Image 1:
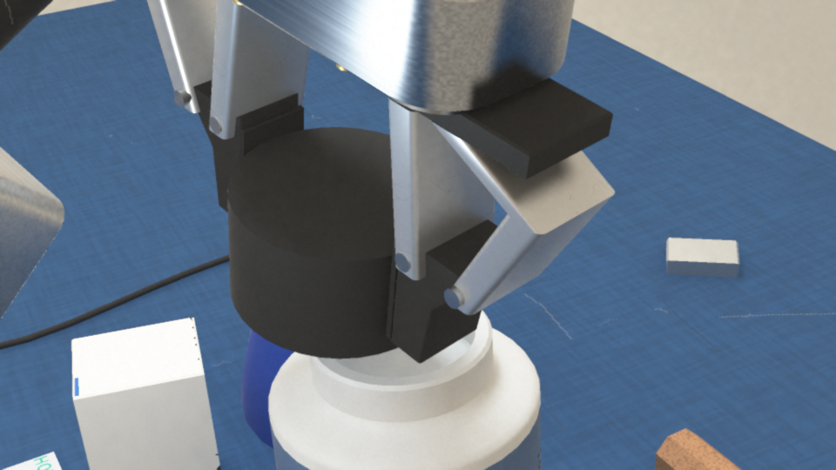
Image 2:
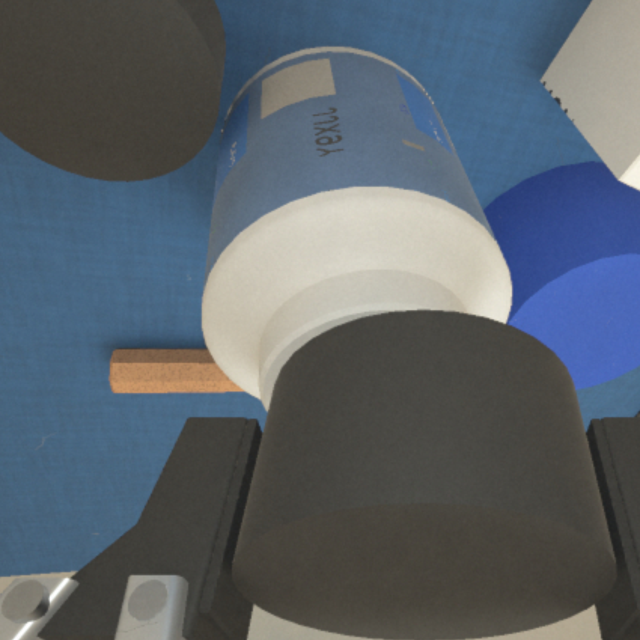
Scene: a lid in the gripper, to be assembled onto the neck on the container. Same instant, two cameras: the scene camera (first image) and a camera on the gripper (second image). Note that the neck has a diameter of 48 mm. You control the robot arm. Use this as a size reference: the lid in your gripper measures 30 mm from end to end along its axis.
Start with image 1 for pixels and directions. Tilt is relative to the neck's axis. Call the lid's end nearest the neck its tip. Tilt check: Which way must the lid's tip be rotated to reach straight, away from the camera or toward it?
The tip must be rotated 9° toward the camera.

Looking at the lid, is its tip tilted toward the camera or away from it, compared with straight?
away

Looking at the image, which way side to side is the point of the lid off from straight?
Left

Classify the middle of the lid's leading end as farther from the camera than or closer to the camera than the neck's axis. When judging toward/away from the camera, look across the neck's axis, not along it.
closer

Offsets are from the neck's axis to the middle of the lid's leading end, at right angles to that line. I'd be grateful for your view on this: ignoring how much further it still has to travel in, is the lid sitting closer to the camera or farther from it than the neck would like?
closer

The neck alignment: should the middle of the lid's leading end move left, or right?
right

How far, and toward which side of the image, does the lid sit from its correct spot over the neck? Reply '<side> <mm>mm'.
left 14.7mm

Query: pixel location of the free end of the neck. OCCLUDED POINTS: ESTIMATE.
(399, 332)

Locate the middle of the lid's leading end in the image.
(337, 285)

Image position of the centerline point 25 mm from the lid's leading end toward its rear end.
(341, 205)

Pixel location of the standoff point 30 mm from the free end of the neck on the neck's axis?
(392, 231)

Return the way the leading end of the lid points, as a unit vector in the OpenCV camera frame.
[-0.07, 0.79, 0.61]

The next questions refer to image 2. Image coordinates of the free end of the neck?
(374, 386)

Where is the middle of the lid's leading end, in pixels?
(424, 412)

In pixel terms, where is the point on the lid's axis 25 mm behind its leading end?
(424, 554)

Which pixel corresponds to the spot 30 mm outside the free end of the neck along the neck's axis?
(397, 519)

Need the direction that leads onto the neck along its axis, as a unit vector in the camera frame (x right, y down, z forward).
[-0.19, -0.71, 0.68]

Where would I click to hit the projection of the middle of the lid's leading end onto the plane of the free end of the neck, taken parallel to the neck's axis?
(407, 341)

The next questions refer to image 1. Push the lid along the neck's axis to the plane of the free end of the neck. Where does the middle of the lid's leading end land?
(343, 342)
